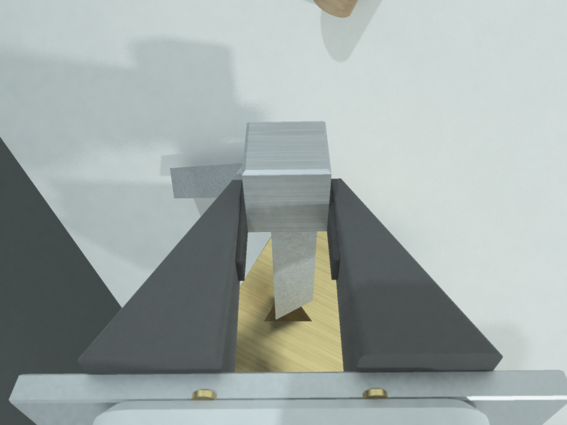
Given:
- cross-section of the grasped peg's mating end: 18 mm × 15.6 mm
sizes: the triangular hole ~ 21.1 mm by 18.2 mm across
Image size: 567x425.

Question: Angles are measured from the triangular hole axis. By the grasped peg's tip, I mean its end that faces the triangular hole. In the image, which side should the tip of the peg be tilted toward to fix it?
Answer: Left

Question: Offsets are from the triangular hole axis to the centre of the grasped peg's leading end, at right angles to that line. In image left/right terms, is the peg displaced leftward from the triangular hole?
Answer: Yes

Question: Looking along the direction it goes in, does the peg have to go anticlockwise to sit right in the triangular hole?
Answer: No

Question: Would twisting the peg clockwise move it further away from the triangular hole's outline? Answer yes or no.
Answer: No
